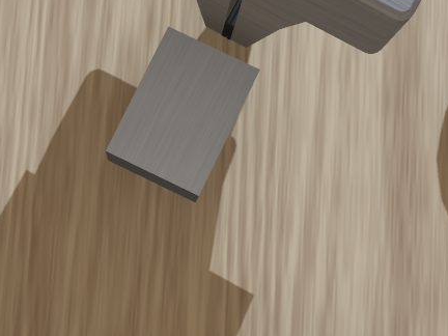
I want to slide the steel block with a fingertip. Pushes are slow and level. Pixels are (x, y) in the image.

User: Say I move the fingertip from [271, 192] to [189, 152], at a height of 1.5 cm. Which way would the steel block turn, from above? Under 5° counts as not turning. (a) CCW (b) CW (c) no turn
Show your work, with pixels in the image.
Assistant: In the image, it goes mostly left.
The center of mass is at [182, 116].
The push's line passes below the center of mass.
Pushing left, below the center of mass, turns it clockwise.
Answer: b
